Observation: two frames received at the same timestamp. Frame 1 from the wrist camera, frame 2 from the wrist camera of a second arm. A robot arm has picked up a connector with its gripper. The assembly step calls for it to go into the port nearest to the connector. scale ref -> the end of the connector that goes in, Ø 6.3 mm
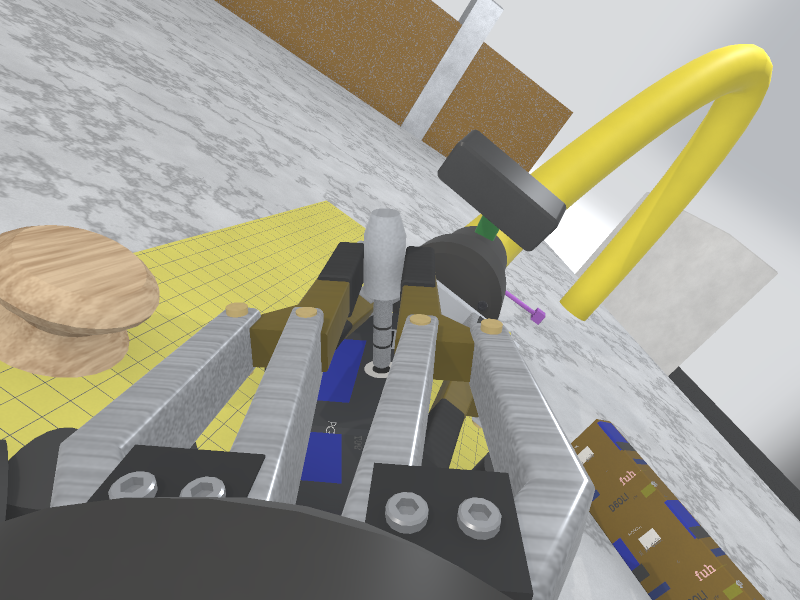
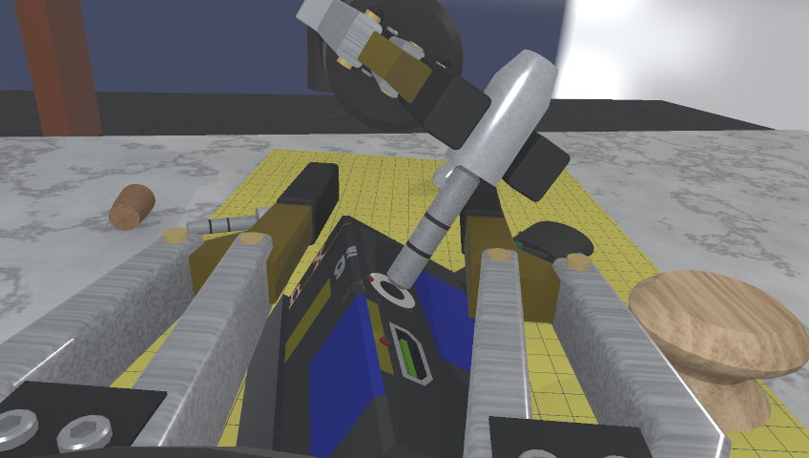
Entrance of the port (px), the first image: x=381, y=368
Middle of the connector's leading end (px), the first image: x=381, y=364
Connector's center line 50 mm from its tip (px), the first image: x=385, y=233
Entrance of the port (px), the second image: x=392, y=290
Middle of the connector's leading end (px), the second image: x=396, y=283
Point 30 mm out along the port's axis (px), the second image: x=469, y=181
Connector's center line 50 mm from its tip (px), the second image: x=522, y=89
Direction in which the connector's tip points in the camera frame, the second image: [-0.53, 0.83, 0.17]
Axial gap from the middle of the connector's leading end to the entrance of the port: 2 mm
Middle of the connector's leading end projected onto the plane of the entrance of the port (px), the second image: x=392, y=290
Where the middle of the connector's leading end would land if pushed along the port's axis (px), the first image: x=381, y=369
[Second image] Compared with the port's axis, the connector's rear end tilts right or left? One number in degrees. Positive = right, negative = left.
-2.4
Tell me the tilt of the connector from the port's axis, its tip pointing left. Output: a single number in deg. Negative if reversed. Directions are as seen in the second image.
-2.4
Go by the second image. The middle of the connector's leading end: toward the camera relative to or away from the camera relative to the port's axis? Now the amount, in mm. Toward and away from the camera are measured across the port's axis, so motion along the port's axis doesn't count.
0 mm
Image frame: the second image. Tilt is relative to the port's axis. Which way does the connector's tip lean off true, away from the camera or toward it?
Toward
